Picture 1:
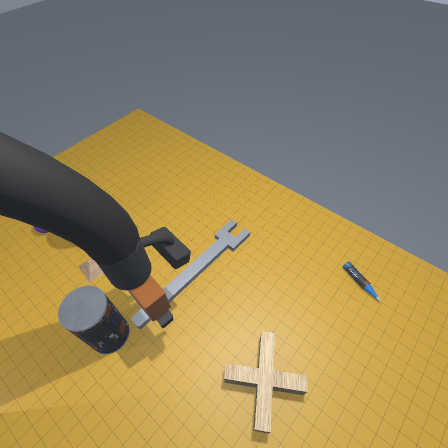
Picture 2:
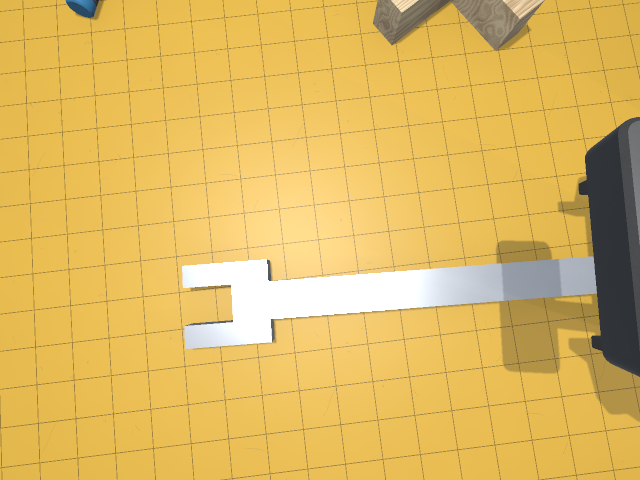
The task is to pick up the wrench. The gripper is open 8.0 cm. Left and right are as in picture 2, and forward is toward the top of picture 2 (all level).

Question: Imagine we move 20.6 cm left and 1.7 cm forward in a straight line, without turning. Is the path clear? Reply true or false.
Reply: true
